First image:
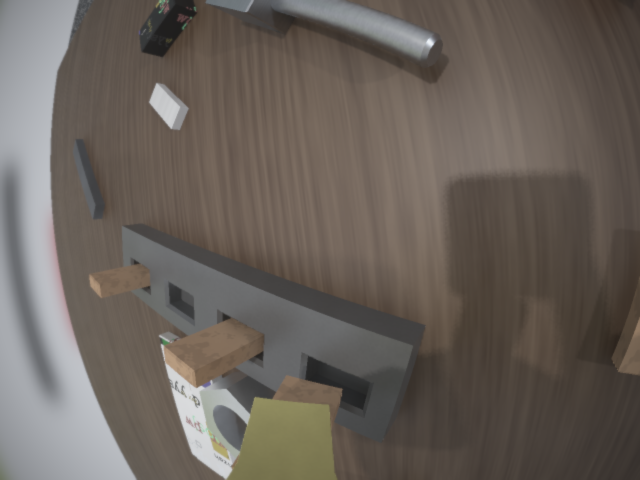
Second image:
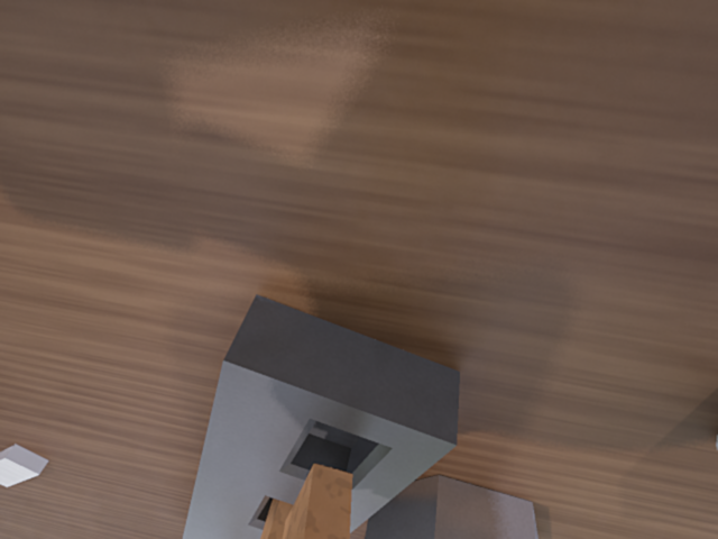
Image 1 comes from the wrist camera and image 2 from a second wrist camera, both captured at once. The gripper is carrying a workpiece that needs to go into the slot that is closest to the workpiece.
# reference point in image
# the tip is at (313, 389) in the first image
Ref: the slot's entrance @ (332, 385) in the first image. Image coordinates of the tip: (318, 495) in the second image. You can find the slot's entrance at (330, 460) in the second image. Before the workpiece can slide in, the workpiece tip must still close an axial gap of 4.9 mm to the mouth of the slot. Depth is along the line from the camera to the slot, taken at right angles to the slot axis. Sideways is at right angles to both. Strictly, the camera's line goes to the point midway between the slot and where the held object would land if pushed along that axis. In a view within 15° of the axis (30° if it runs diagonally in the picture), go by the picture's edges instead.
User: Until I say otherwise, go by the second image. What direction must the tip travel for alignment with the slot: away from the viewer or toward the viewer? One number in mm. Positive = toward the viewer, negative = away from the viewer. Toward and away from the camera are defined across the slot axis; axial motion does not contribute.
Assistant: 3
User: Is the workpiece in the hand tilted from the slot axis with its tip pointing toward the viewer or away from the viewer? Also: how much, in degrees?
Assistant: 16 degrees away
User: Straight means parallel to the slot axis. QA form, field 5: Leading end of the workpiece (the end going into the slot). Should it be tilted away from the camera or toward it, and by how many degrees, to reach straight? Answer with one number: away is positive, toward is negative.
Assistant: -16°
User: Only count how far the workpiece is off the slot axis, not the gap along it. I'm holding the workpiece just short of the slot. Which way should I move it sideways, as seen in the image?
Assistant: Right.
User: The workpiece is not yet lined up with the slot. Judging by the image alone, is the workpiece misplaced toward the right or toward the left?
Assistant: Toward the left
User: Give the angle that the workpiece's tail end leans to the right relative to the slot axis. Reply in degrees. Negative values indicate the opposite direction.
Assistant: 7
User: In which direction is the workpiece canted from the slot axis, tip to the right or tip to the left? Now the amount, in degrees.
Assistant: 7 degrees left
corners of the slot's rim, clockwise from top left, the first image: (305, 357), (368, 384), (360, 412), (302, 385)
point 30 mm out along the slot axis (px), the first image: (266, 446)
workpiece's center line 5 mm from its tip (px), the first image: (308, 400)
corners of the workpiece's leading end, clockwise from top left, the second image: (316, 463), (348, 472), (319, 524), (290, 516)
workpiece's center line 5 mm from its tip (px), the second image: (314, 523)
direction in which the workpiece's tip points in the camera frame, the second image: [0.03, -0.48, 0.88]
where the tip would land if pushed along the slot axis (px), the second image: (325, 467)
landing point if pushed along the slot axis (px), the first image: (322, 381)
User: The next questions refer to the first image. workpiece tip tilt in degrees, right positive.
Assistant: -17
